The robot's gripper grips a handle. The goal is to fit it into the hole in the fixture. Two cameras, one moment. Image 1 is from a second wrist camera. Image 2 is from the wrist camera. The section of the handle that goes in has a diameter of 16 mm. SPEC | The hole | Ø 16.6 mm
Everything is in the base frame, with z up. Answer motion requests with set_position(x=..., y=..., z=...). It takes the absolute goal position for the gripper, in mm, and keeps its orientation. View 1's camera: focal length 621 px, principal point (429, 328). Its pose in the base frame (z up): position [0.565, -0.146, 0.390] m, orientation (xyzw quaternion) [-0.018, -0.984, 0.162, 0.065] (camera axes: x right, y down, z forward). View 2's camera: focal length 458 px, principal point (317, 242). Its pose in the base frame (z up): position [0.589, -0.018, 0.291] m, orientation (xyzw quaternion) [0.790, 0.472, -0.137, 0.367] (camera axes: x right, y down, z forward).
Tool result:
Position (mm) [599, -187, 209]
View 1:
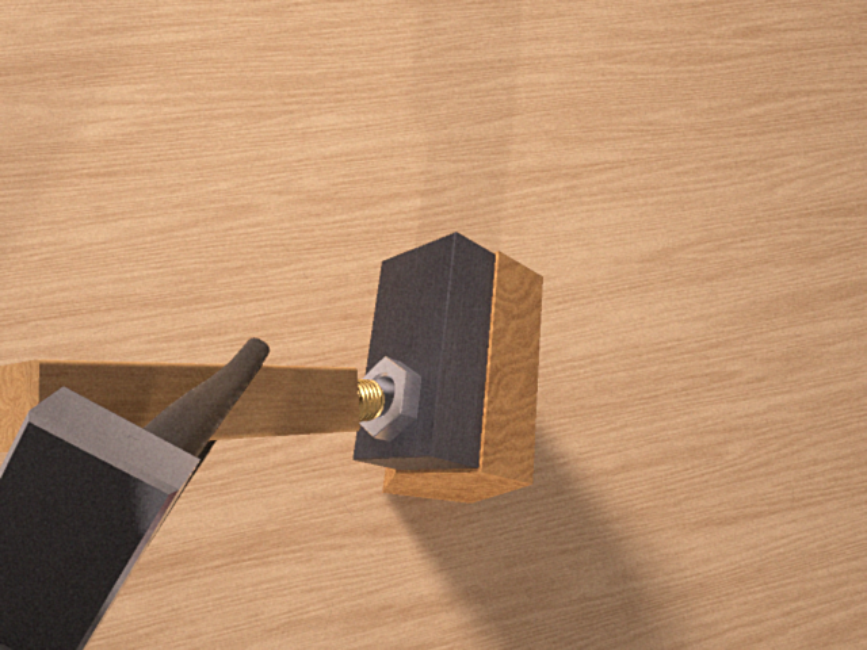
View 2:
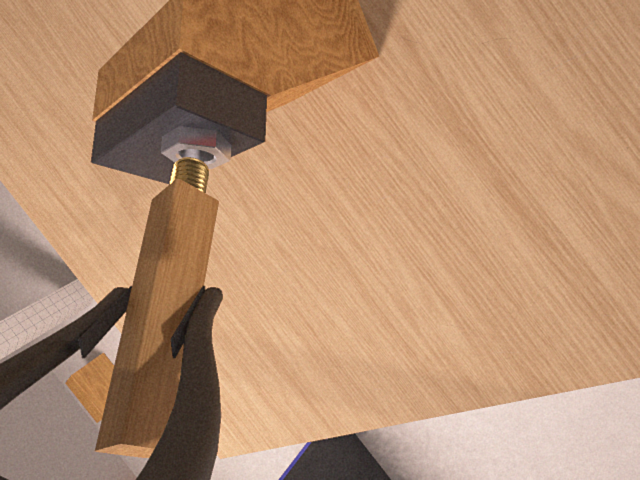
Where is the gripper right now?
[599, -187, 209]
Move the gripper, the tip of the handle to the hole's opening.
set_position(x=595, y=-190, z=201)
